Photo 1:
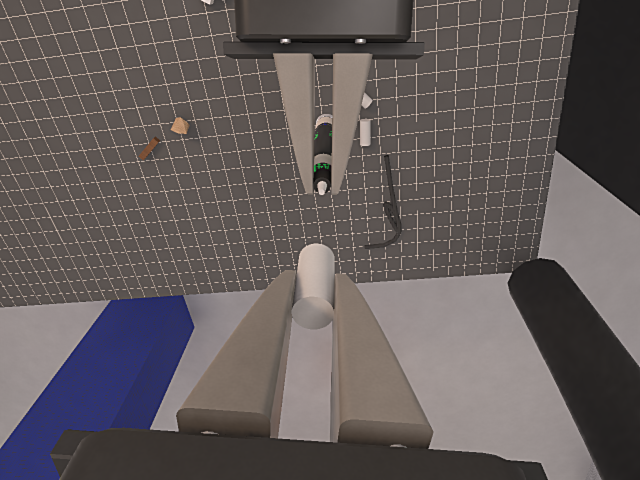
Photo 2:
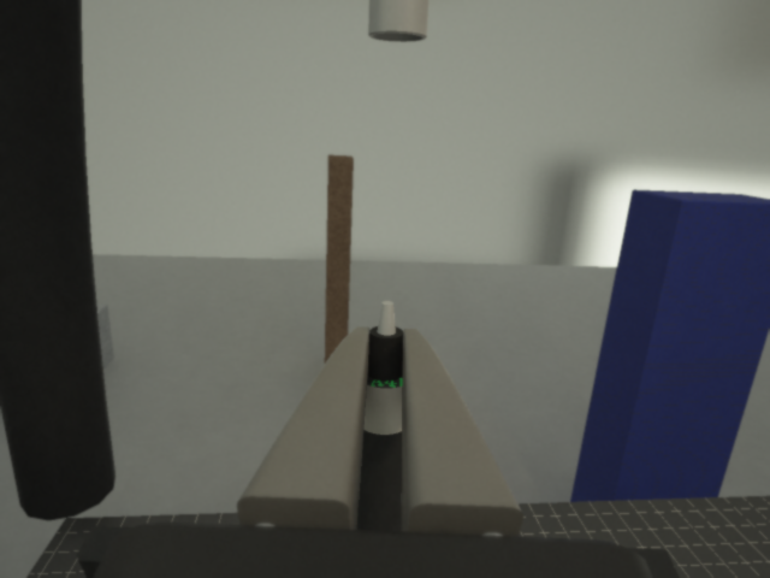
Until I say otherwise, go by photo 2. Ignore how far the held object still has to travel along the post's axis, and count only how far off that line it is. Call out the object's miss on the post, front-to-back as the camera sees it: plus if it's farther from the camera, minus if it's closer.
-2.1 mm

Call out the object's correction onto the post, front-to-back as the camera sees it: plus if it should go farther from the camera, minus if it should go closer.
+2.1 mm

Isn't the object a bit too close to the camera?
Yes
